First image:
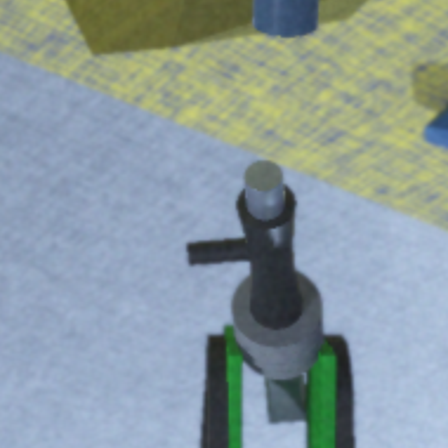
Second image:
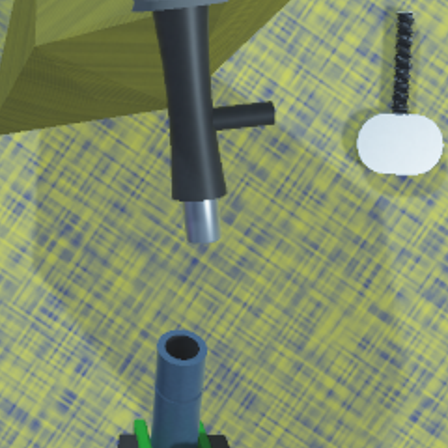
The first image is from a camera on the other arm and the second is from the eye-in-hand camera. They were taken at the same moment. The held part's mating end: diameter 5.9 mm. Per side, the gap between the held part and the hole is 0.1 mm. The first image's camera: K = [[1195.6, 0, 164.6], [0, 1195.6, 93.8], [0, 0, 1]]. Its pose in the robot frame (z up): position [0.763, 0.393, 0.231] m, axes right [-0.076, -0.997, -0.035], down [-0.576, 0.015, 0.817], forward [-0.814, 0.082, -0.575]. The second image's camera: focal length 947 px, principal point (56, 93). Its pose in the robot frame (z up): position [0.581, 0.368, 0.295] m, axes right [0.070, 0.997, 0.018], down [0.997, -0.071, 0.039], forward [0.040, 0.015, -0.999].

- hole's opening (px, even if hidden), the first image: (285, 23)
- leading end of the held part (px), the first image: (263, 175)
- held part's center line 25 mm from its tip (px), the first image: (272, 264)
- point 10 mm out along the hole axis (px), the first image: (281, 88)
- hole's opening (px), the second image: (182, 347)
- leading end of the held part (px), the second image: (203, 239)
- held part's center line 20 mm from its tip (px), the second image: (191, 119)
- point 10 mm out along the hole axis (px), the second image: (185, 304)
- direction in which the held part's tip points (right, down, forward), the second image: [0.12, 0.99, 0.11]
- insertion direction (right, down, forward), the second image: [0.00, 0.87, 0.49]
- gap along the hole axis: 24 mm
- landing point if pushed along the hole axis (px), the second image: (193, 347)
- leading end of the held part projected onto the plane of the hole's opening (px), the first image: (269, 23)
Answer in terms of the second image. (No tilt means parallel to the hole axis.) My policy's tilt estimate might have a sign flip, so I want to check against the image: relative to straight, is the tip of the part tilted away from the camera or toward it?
The tip is tilted toward the camera.
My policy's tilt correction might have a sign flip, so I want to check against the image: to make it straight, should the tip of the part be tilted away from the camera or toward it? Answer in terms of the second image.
The tip should be tilted away from the camera.
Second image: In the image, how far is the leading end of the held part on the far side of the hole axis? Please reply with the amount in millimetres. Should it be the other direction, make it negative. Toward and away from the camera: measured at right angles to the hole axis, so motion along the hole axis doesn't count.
0
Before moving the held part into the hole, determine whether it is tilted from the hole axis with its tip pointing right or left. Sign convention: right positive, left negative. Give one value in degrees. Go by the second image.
11
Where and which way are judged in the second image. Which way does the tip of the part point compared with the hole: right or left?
Right
